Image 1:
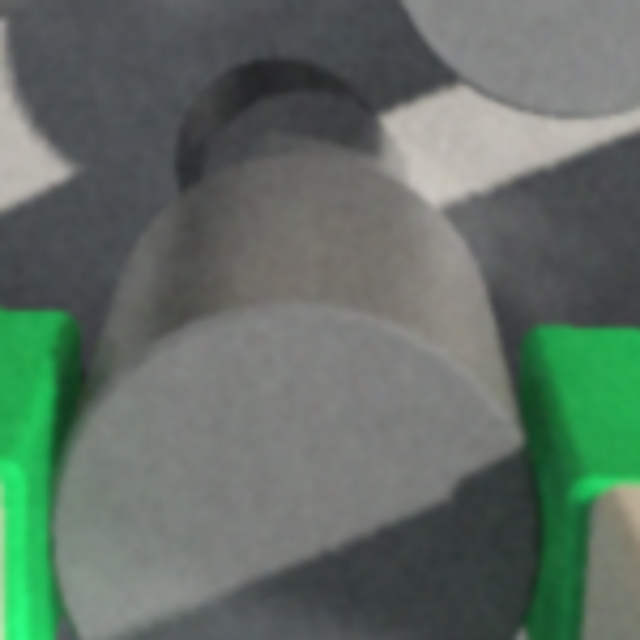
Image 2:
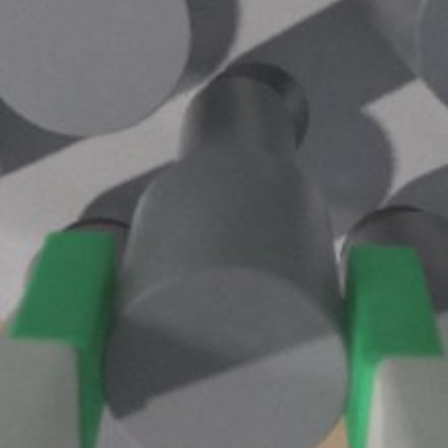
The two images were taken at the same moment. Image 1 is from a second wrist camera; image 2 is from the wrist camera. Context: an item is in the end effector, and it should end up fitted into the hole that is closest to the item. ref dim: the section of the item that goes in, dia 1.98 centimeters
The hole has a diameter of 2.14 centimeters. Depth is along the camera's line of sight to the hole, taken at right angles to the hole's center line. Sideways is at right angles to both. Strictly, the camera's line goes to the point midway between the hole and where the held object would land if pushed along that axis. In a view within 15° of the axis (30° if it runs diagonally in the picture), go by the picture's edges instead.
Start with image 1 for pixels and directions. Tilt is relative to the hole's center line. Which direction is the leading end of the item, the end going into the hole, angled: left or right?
left
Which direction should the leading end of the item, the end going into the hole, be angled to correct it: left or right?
right
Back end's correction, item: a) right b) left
b
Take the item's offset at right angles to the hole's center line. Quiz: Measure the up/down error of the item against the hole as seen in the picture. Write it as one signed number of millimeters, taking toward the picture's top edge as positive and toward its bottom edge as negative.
-0.8 mm
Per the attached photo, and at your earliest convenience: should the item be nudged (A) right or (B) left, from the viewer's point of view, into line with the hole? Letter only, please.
B
